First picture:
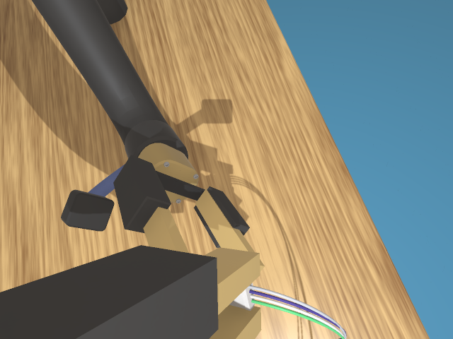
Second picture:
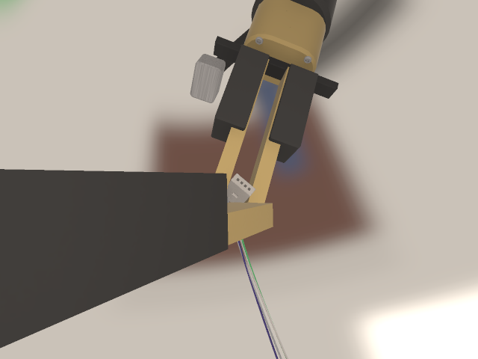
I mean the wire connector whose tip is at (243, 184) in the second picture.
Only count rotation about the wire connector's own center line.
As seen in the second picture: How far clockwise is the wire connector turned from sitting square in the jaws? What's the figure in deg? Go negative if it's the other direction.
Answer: 22
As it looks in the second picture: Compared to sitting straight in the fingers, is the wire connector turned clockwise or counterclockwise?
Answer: clockwise
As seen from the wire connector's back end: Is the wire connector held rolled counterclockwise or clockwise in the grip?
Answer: counterclockwise
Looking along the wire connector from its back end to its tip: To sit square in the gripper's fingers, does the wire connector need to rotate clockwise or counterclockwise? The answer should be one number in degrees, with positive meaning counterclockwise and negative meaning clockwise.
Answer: -22
